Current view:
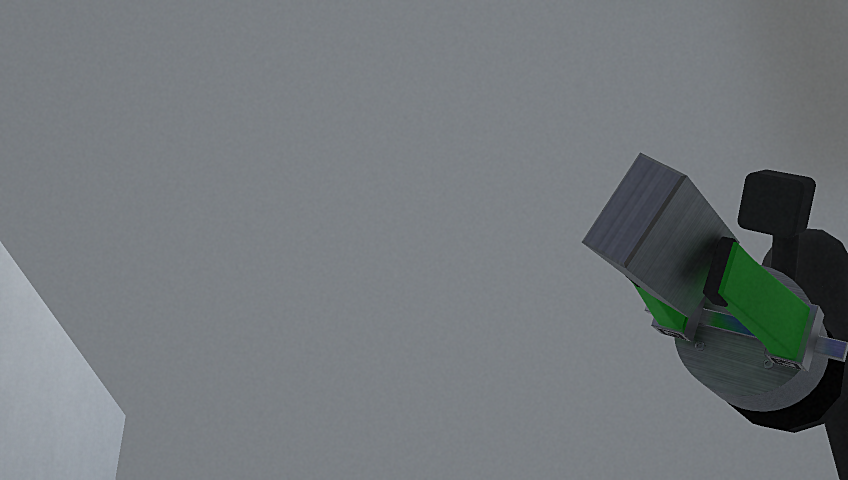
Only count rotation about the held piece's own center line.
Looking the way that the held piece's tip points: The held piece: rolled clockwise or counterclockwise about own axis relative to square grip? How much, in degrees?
counterclockwise, 17°

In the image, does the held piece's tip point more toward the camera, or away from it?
toward
